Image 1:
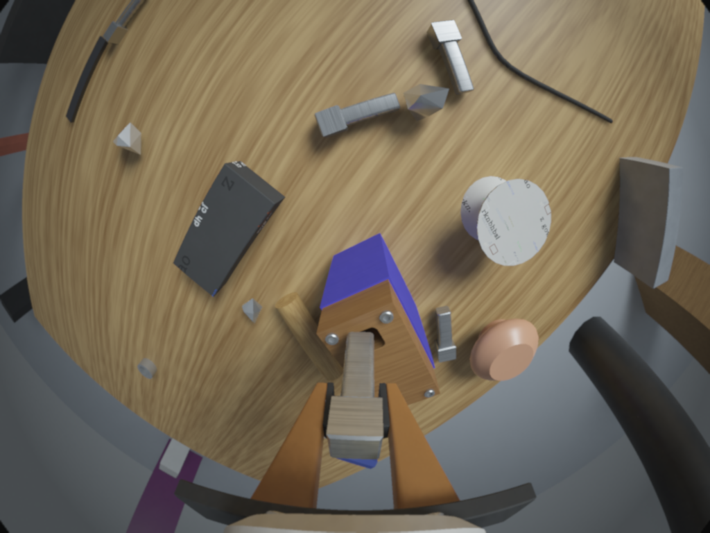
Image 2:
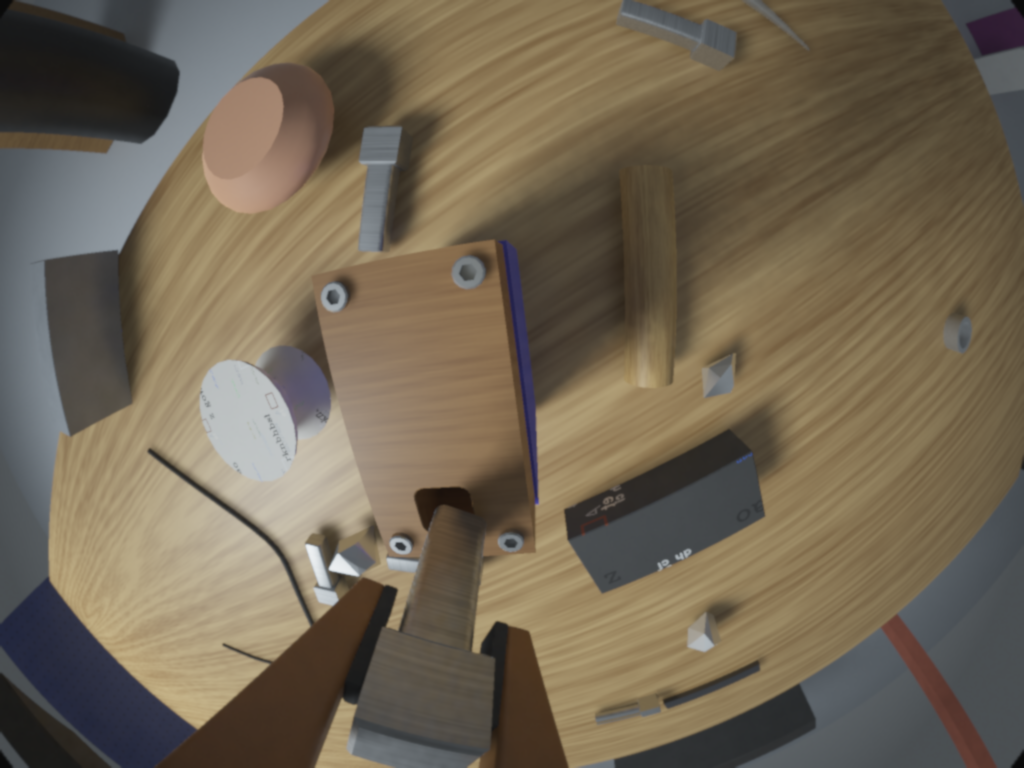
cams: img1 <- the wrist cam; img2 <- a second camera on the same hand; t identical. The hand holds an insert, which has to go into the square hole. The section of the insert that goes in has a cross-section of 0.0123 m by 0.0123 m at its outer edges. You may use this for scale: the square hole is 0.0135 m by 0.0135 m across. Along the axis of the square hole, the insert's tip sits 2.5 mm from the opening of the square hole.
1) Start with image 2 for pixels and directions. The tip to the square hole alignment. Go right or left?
left
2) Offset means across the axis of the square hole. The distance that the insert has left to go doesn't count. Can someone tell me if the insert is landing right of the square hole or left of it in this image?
It's landing right of it.
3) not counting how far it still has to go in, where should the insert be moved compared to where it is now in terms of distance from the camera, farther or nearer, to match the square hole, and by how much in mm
nearer, 2.2 mm
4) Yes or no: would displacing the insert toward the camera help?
Yes
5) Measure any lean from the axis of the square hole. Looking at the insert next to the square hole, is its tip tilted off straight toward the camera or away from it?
Its tip is tilted off away from the camera.
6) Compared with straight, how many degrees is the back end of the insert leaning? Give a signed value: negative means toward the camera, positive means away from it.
-2°
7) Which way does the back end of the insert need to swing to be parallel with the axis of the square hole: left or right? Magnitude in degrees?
left, 1 degree
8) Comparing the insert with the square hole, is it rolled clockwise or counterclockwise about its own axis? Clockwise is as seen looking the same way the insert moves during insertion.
clockwise
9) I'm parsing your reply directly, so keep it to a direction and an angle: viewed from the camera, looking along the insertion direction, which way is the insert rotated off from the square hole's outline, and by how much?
clockwise 28°
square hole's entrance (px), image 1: [368, 341]
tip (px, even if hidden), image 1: [360, 341]
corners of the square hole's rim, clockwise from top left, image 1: [349, 336], [374, 326], [386, 345], [362, 354]
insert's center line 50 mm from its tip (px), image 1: [355, 435]
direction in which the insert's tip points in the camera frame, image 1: [0.05, -0.43, 0.90]
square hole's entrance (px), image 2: [445, 511]
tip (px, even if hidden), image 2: [456, 528]
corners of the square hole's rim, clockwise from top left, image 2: [412, 489], [468, 486], [478, 531], [425, 533]
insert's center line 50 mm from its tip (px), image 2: [415, 725]
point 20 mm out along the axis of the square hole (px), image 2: [427, 569]
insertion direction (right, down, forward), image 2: [0.04, -0.31, 0.95]
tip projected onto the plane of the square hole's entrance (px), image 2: [458, 522]
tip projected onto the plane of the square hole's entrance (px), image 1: [360, 337]
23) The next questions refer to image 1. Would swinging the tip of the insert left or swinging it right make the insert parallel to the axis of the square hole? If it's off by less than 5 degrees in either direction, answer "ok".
ok
